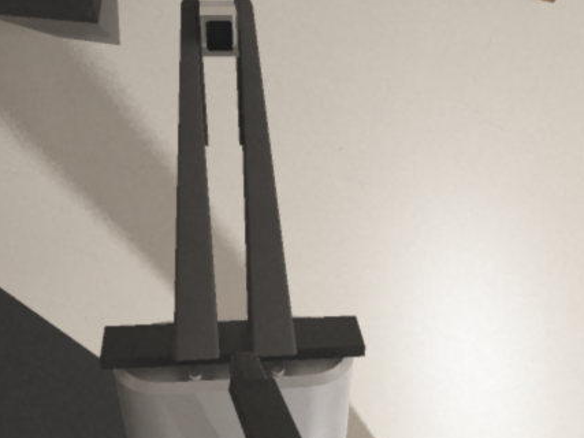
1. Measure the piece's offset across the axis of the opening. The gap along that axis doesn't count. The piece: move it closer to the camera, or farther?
Closer

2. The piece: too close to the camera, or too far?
Too far

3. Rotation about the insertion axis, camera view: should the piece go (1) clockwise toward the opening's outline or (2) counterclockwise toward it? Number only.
2

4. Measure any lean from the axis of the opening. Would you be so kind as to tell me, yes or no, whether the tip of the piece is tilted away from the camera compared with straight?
Yes

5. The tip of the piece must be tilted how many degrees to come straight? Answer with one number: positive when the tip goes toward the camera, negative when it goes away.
+2°

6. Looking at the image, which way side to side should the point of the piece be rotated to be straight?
Right

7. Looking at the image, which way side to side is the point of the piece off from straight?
Left
